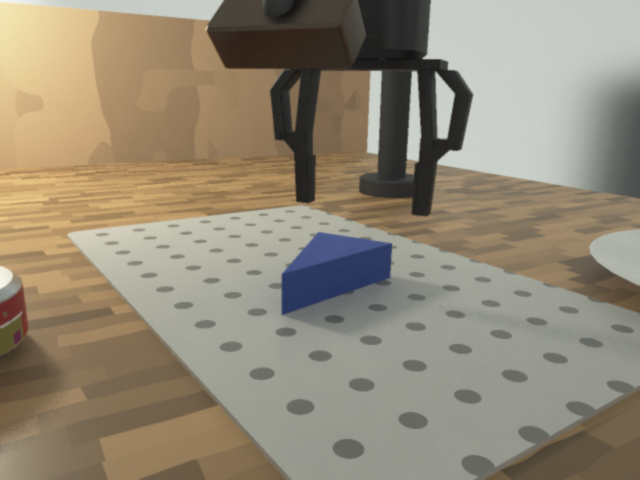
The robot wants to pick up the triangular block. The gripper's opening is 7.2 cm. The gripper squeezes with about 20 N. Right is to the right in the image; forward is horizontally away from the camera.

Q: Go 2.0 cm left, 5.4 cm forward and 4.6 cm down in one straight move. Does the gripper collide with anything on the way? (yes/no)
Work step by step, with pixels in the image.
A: Path of the gripper's tip: (360, 207) to (328, 249)
Height above the table: 5.8 cm to 1.3 cm
After 5.1 cm, a finger hits the triangular block at (387, 243).
Answer: yes
